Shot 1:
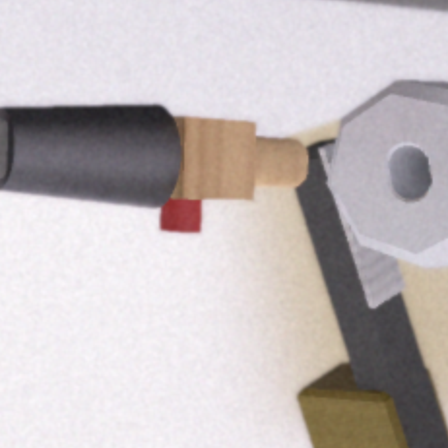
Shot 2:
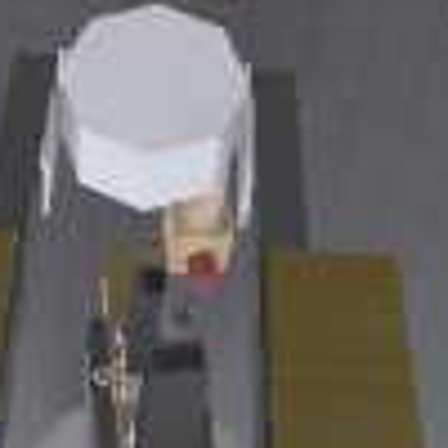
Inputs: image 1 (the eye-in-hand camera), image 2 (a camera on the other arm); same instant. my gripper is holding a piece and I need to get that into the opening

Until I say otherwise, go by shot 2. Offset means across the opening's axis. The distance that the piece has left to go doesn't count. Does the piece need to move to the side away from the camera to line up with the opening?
No
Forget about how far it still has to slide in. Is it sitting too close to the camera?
No
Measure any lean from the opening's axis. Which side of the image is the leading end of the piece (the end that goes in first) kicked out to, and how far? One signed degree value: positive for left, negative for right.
-1.9°
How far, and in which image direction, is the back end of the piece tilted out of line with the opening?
1.9° to the left
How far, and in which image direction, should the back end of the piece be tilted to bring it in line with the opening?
1.9° to the right
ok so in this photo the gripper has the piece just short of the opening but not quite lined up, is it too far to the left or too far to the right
too far to the right
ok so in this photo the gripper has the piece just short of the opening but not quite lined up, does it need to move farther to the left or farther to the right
farther to the left
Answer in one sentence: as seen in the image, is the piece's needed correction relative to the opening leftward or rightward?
Its needed correction is leftward.
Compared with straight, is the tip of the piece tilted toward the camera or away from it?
The tip is tilted 2.7° toward the camera.
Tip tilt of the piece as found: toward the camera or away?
As found, the tip is tilted 2.7° toward the camera.
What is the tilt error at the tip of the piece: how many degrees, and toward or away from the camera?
2.7° toward the camera
